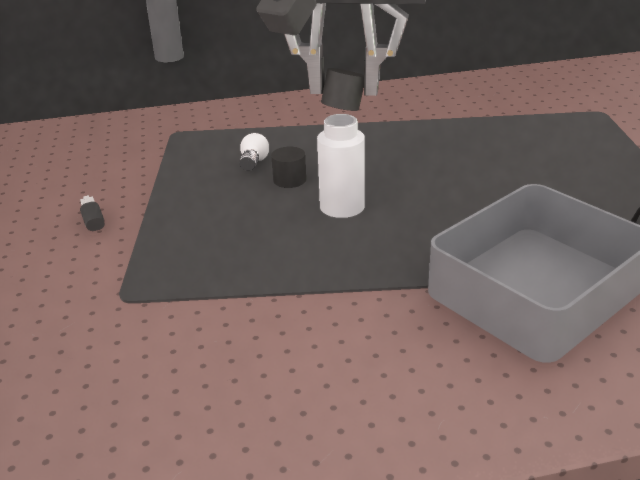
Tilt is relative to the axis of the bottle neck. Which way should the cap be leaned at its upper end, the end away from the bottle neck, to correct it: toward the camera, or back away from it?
Toward the camera
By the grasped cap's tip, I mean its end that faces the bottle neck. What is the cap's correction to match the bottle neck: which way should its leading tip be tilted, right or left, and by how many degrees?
Right, 13 degrees
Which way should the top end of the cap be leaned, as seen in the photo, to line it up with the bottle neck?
Left
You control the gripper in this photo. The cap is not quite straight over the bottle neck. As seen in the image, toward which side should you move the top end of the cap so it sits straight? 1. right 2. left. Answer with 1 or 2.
2
